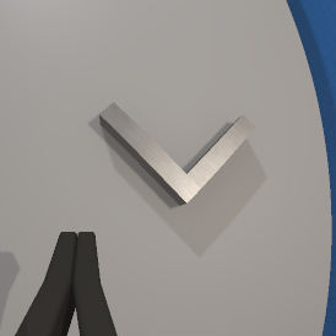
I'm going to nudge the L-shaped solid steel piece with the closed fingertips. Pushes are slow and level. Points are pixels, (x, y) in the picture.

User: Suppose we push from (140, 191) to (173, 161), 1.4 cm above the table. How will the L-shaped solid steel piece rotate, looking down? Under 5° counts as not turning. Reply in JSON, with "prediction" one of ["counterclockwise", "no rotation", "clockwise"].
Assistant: {"prediction": "no rotation"}
